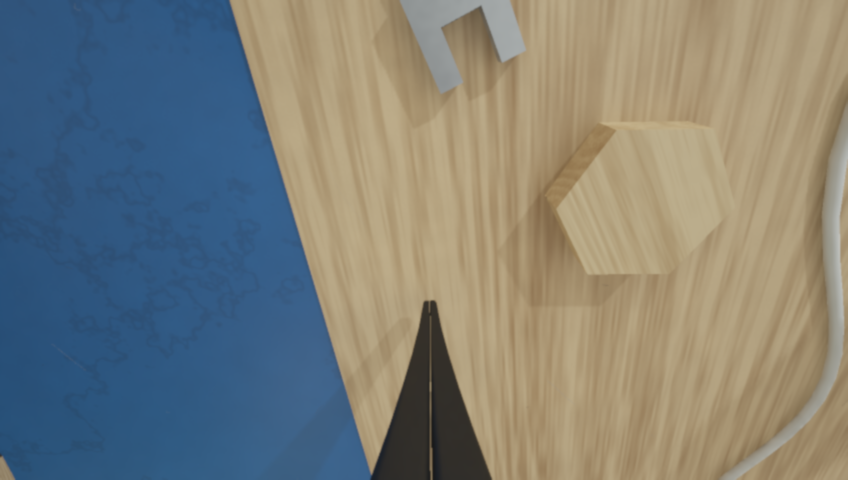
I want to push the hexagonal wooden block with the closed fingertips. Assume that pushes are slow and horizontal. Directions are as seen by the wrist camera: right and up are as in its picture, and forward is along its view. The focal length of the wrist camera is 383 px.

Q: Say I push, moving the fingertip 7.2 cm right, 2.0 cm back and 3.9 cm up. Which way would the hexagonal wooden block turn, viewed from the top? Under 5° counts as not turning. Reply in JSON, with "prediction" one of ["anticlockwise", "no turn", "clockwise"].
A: {"prediction": "no turn"}

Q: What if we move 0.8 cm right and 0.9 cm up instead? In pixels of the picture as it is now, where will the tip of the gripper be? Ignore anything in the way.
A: (449, 283)

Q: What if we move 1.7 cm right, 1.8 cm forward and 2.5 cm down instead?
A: (464, 349)
